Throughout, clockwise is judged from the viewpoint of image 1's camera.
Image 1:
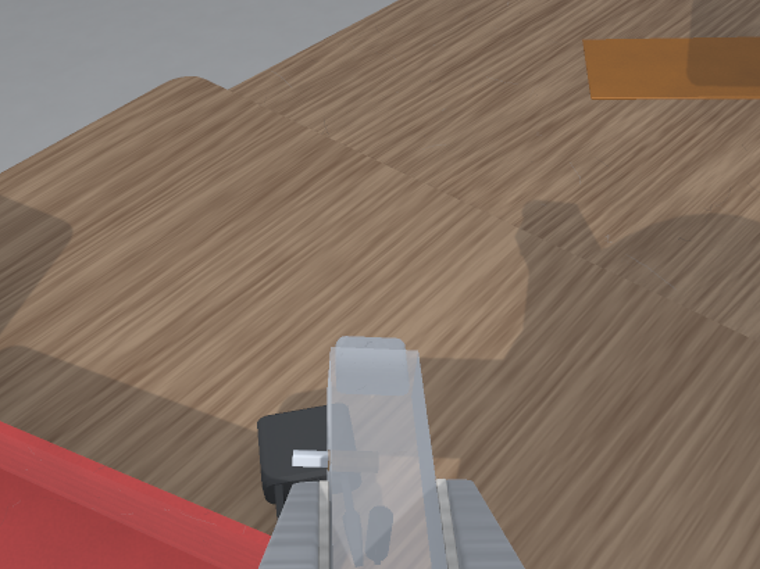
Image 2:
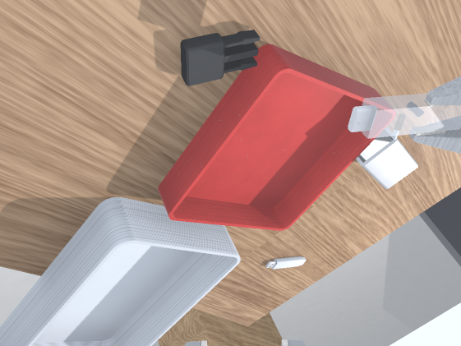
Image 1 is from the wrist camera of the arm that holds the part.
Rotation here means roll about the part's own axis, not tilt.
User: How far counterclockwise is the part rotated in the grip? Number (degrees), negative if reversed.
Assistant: -4.5
